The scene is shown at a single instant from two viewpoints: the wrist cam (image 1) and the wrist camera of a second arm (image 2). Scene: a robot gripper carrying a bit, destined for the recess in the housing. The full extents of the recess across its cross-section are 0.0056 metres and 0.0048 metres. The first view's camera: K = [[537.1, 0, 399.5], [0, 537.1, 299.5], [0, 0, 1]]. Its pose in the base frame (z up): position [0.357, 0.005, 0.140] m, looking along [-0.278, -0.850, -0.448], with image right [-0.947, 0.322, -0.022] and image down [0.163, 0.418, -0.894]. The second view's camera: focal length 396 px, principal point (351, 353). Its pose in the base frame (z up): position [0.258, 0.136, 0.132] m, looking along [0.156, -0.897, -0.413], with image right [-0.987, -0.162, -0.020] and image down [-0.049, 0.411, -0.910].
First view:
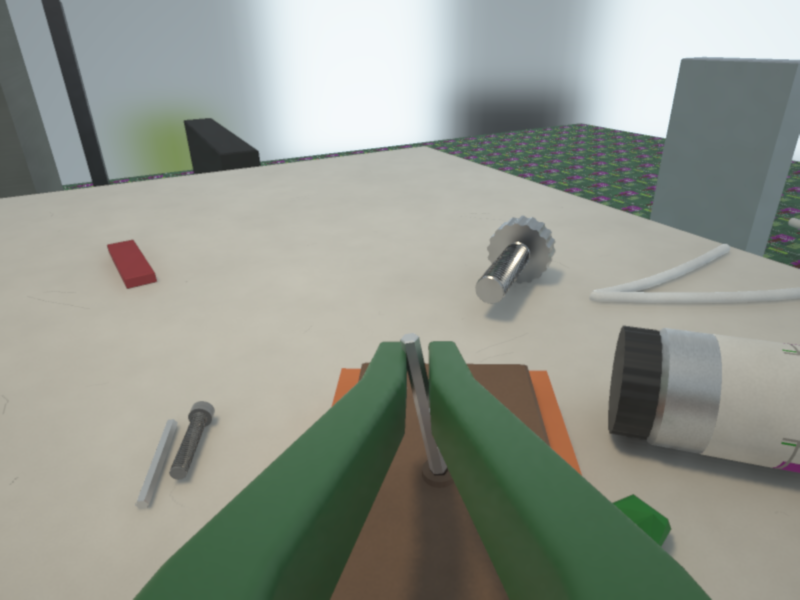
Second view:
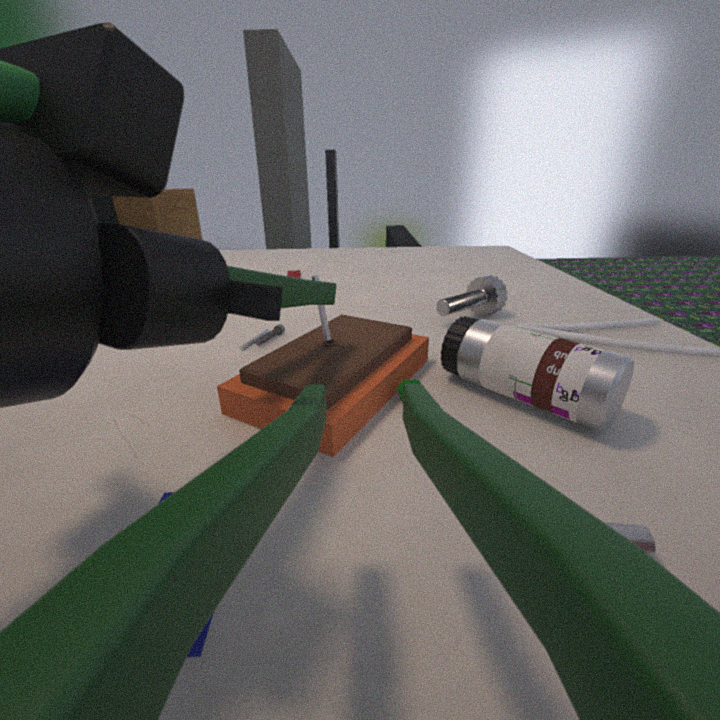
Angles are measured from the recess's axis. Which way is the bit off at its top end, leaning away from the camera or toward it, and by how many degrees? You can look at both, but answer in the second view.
Away from the camera, 5.3°
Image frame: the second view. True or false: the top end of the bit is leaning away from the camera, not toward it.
True
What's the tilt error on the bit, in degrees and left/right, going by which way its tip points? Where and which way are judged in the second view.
8.6° right
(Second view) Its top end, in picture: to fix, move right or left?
right
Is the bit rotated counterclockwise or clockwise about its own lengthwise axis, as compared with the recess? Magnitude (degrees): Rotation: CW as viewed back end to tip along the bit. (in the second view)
1.6 degrees counterclockwise
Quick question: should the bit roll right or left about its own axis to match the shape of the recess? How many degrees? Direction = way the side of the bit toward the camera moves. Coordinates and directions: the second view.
1.6 degrees left
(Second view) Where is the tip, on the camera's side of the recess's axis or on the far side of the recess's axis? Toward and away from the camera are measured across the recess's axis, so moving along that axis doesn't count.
Camera's side
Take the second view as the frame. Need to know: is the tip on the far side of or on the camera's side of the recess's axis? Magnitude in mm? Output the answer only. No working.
2 mm to the camera's side
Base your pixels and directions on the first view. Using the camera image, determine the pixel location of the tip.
(438, 468)
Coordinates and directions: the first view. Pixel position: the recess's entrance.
(439, 469)
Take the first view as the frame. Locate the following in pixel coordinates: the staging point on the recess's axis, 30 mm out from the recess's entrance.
(440, 379)
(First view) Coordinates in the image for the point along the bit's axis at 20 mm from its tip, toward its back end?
(425, 410)
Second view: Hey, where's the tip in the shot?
(327, 339)
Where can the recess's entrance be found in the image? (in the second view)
(330, 341)
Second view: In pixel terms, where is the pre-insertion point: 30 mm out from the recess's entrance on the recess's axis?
(328, 297)
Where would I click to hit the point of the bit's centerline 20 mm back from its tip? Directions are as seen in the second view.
(321, 310)
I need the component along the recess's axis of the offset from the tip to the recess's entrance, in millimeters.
2
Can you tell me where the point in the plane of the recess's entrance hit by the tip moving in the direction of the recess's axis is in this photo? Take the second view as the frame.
(328, 342)
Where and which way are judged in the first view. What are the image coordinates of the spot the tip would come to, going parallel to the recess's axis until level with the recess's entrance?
(438, 475)
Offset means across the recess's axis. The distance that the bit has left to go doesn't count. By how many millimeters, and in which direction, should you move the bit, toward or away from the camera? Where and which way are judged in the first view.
2 mm away from the camera
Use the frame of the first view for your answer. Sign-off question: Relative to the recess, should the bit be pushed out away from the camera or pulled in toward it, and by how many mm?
Out away from the camera, 2 mm
